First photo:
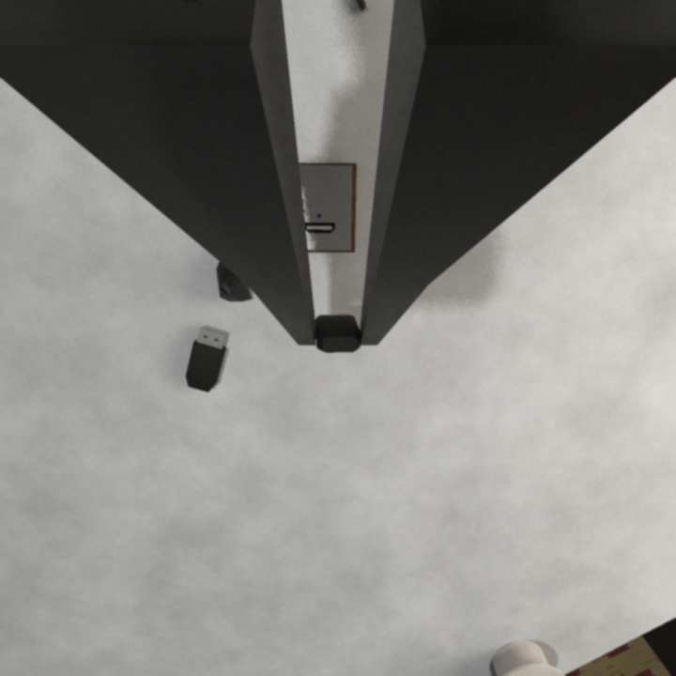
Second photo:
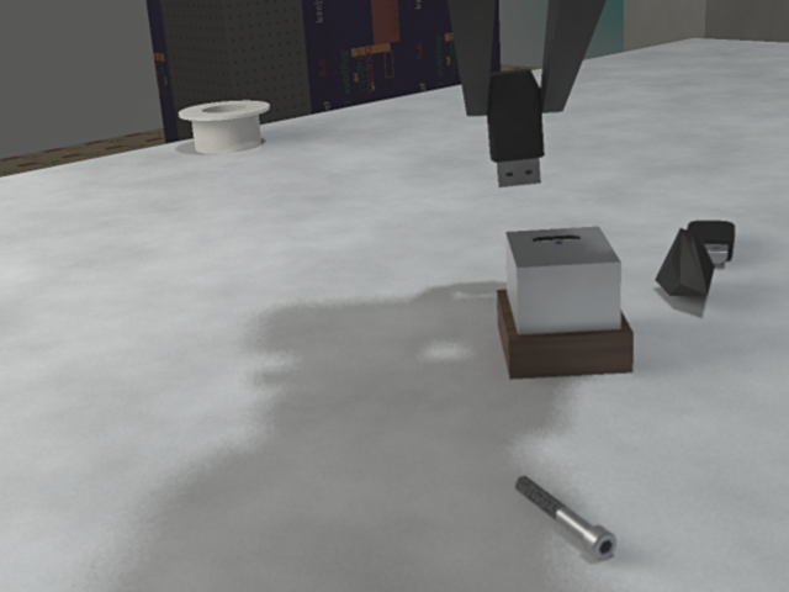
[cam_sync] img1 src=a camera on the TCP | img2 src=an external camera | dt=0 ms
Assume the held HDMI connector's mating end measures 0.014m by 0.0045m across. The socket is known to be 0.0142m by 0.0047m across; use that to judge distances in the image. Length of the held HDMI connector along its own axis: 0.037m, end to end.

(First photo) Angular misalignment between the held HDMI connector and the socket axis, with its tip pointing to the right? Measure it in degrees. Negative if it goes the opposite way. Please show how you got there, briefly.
Tip at [334, 318]
30 mm back along its center line: [338, 339]
If it were straight, that would be at [334, 339]
The difference has a component of 3.6 px to the right
At about 2.55 px/mm, that's 3.6 / 2.55 = 1.4 mm
Its tail end leans asin(1.4 / 30) = 3° that way, so its tip points to the left
Answer: -3

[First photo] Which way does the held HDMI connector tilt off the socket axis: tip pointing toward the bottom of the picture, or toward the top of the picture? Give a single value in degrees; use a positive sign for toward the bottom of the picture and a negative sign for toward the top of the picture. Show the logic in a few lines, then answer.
Tip at [334, 318]
30 mm back along its center line: [338, 339]
If it were straight, that would be at [334, 339]
The difference has a component of 0.2 px toward the top of the picture
At about 2.42 px/mm, that's 0.2 / 2.42 = 0.1 mm
Its tail end leans asin(0.1 / 30) = 0° that way
Answer: 0

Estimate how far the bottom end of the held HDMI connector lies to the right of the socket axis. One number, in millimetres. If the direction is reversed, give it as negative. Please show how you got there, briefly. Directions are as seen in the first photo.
Tip at [334, 318], socket at [319, 227]
Gap along the axis ≈ 6.9 mm
Pushed straight in, it lands at [334, 315]
Its miss has a component of 14.0 px to the right
Scale that way ≈ 2.15 px/mm
Offset = 14.0 / 2.15 = 6.5 mm
Answer: +6.5

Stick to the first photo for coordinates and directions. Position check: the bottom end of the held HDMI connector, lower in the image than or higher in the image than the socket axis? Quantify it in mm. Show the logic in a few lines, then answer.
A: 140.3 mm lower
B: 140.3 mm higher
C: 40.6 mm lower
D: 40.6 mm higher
Tip at [334, 318], socket at [319, 227]
Gap along the axis ≈ 6.9 mm
Pushed straight in, it lands at [334, 315]
Its miss has a component of 87.2 px toward the bottom of the picture
Scale that way ≈ 2.15 px/mm
Offset = 87.2 / 2.15 = 40.6 mm
Answer: C
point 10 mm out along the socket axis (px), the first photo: [318, 228]
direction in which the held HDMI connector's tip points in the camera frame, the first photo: [-0.06, -0.31, 0.95]
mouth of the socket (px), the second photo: [556, 238]
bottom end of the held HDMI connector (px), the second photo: [519, 184]
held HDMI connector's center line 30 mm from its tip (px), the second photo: [512, 94]
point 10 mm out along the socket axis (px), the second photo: [555, 205]
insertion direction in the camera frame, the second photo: [0.06, 0.94, 0.34]
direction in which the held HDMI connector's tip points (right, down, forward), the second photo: [0.11, 0.93, 0.34]
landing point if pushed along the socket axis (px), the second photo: [519, 204]

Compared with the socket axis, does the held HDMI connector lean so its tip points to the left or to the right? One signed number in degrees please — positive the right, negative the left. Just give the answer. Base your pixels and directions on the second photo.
+3

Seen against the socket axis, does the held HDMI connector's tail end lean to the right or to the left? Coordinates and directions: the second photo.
left
